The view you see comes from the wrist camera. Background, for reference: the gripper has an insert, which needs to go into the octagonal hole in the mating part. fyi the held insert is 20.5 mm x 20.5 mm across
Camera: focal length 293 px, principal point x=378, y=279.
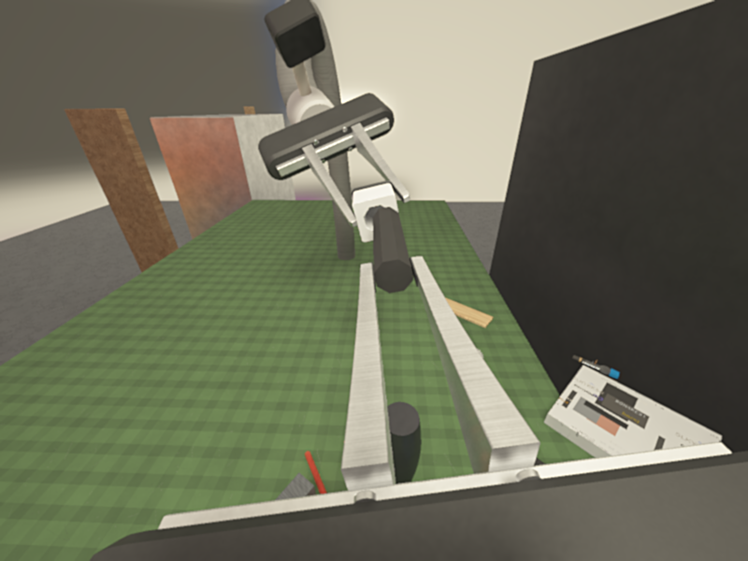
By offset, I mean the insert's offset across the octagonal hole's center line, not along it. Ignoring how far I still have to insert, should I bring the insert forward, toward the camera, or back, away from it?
I should bring it back.

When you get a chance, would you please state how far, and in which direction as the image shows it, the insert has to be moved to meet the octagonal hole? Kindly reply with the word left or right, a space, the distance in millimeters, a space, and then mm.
left 6.7 mm

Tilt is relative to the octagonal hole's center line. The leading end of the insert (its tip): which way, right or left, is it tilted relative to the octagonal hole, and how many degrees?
Right, 2°

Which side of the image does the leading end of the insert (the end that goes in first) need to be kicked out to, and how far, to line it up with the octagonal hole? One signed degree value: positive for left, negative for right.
2°

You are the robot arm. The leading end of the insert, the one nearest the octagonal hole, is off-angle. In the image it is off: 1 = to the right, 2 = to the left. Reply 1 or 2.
1
